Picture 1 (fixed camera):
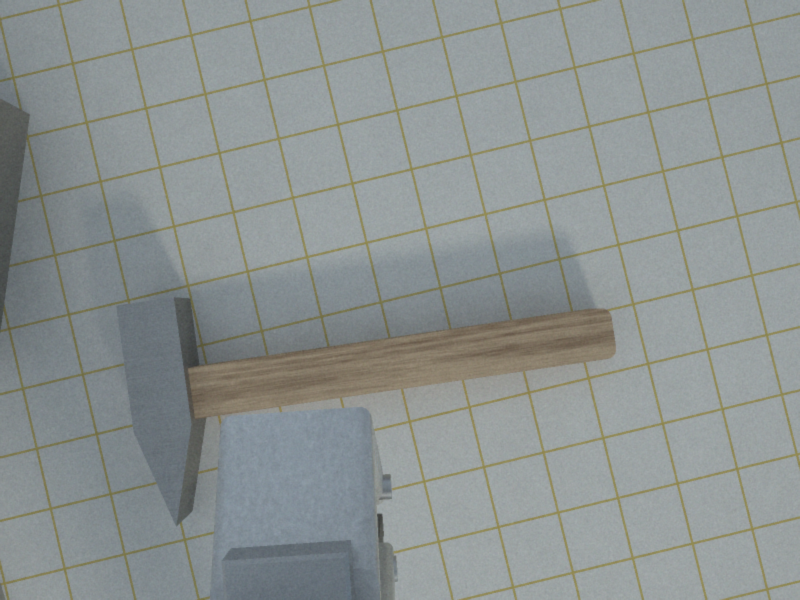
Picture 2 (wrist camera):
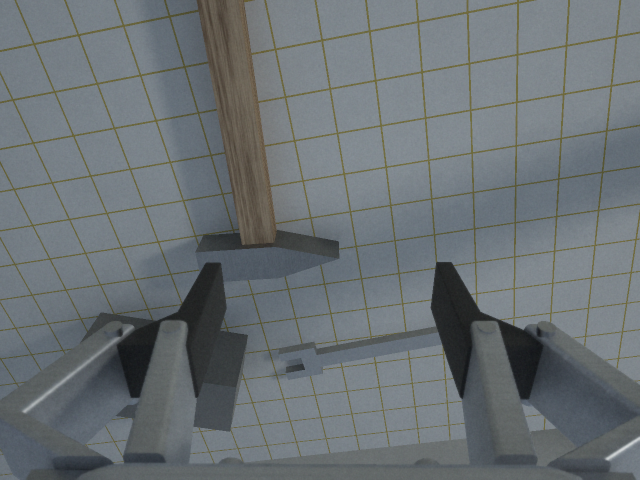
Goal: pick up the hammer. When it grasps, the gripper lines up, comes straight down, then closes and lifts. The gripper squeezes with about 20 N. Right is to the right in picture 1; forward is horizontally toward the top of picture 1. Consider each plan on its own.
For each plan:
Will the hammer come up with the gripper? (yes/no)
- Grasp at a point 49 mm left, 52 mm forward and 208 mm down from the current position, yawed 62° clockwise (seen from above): no
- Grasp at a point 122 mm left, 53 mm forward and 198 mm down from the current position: no
